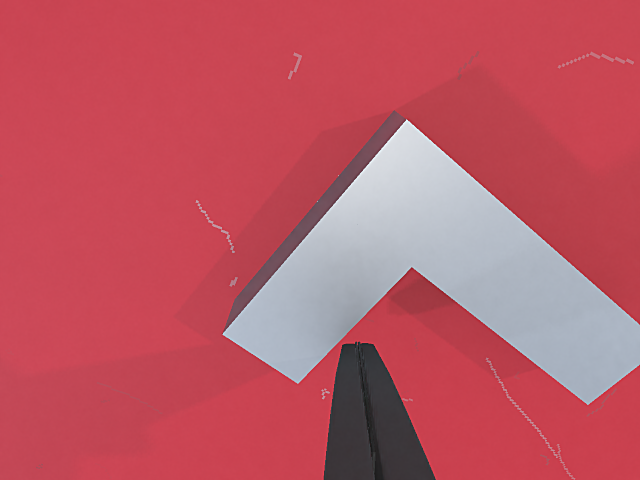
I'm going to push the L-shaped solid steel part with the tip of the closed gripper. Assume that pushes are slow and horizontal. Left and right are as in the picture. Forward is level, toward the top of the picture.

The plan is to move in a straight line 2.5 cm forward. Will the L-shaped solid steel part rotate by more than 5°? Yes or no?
Yes

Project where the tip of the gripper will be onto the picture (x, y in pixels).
(359, 272)

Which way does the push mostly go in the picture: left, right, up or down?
up
